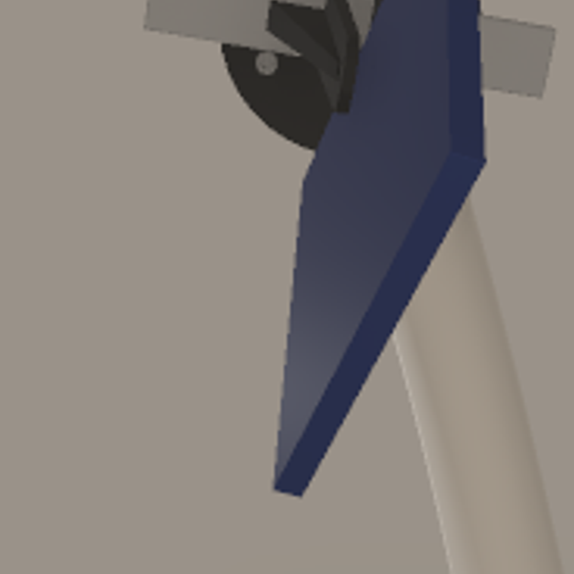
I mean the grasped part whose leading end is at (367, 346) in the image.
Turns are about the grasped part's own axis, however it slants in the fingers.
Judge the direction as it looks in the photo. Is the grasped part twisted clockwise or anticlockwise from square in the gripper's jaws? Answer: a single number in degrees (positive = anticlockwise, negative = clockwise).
-10

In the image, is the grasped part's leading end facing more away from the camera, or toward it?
toward
